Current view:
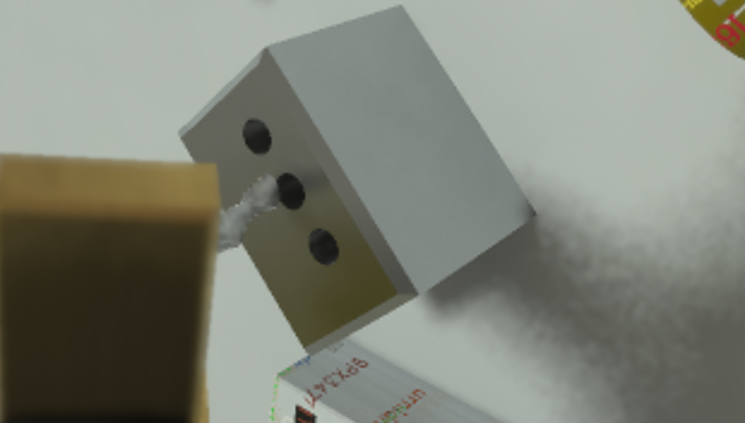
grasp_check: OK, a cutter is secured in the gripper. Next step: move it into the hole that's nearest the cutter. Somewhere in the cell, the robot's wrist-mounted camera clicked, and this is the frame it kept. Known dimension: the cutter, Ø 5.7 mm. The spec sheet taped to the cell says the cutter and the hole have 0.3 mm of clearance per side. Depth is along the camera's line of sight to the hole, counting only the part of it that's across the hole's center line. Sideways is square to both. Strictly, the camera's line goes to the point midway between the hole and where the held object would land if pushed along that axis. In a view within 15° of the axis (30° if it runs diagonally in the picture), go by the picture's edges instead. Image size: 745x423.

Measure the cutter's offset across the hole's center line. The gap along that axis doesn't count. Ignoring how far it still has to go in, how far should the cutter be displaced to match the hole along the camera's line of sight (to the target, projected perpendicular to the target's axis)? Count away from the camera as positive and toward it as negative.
-1.4 mm
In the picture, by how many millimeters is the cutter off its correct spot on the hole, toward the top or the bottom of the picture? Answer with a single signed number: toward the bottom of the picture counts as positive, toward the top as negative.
-1.5 mm
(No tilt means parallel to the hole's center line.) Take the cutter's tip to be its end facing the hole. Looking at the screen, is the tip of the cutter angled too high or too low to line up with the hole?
Too high
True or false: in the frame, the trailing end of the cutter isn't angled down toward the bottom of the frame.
False
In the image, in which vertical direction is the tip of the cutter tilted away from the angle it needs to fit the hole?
Up
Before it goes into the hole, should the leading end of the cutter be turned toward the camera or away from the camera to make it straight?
toward
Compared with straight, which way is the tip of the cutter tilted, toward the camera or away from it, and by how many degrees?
Away from the camera, 15°
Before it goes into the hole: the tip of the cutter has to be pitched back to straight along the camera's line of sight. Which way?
Toward the lens
